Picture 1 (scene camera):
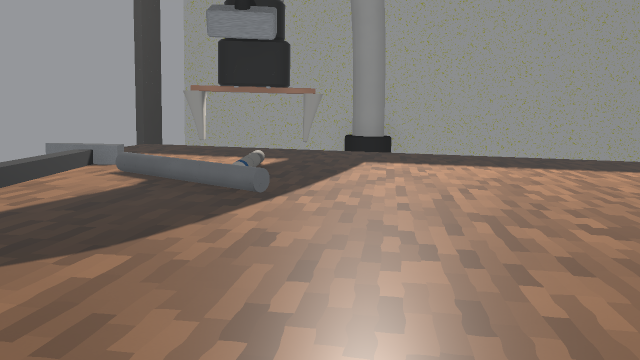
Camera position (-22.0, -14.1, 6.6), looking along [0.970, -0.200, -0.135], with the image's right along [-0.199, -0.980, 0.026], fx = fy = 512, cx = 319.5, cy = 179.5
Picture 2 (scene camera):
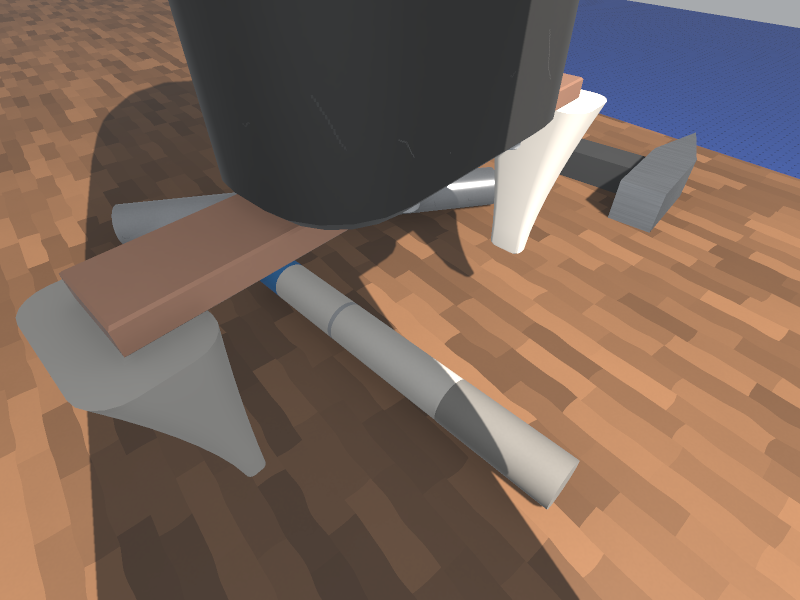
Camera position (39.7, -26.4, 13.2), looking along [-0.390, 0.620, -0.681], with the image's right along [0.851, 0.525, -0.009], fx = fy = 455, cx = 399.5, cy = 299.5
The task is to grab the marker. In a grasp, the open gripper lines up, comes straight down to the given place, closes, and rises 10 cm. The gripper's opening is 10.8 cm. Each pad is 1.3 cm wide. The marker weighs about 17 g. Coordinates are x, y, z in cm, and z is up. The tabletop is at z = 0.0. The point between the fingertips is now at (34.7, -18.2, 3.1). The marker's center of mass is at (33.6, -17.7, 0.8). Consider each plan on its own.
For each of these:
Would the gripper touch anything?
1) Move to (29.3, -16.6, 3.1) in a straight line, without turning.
No
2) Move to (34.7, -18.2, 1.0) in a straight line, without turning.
No
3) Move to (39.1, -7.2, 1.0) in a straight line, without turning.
Yes
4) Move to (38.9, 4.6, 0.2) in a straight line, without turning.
Yes
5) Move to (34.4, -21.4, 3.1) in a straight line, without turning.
No
